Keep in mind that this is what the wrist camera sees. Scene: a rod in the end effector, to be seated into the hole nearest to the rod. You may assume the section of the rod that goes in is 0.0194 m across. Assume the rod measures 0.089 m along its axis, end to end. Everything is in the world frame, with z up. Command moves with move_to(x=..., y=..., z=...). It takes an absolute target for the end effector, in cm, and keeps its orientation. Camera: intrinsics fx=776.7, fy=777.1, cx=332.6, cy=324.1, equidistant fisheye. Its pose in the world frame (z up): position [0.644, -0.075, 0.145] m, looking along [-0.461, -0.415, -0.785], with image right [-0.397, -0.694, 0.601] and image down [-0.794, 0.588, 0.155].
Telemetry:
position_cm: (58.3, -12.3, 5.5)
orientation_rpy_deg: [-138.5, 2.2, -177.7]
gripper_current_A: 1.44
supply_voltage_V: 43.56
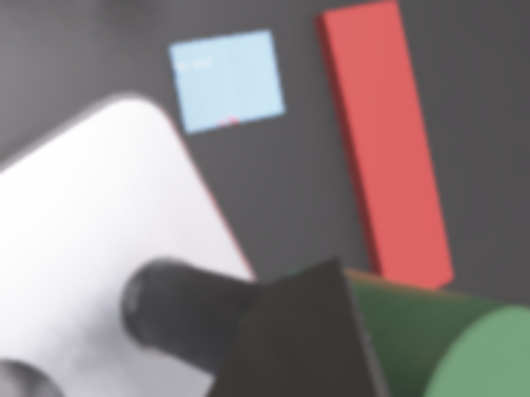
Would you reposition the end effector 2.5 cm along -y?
move_to(x=58.3, y=-14.8, z=5.5)

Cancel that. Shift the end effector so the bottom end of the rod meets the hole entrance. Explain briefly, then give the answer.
Now at (58.3, -12.3, 5.5)
Move by (-0.1, 0.0, -0.4)
x: 58.3 - 0.1 = 58.2
y: -12.3 + 0.0 = -12.3
z: 5.5 - 0.4 = 5.1
Final answer: move_to(x=58.2, y=-12.3, z=5.1)
